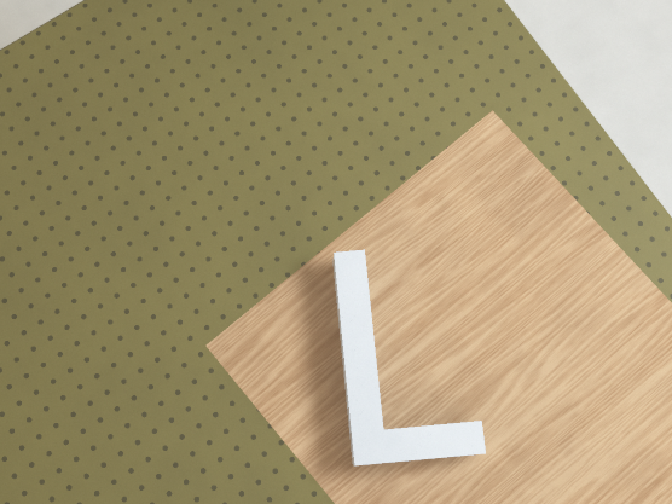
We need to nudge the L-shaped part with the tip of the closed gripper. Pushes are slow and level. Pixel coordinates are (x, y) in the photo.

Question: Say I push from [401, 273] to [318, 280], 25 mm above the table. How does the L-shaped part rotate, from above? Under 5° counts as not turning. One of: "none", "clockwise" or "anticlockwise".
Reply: anticlockwise
